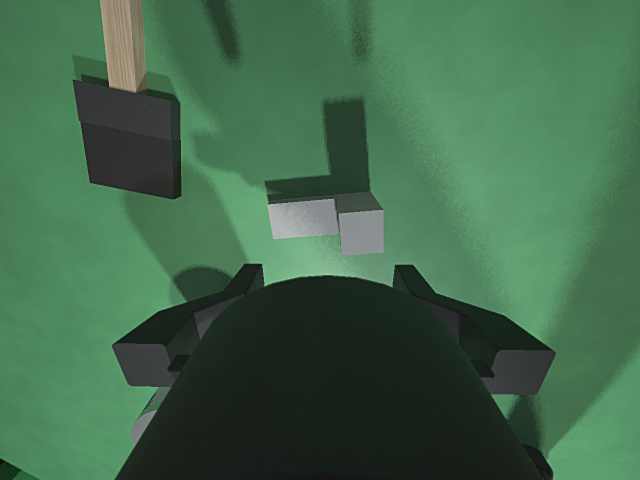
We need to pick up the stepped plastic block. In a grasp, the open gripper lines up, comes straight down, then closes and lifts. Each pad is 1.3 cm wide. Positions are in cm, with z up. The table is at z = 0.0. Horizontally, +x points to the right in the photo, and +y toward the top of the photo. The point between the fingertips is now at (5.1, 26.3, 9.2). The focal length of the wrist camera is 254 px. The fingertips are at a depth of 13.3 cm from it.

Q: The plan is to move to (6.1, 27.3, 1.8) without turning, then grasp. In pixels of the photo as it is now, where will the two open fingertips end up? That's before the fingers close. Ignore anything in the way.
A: (298, 213) and (386, 214)

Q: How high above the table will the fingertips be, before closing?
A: 1.8 cm

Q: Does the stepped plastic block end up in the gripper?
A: Yes
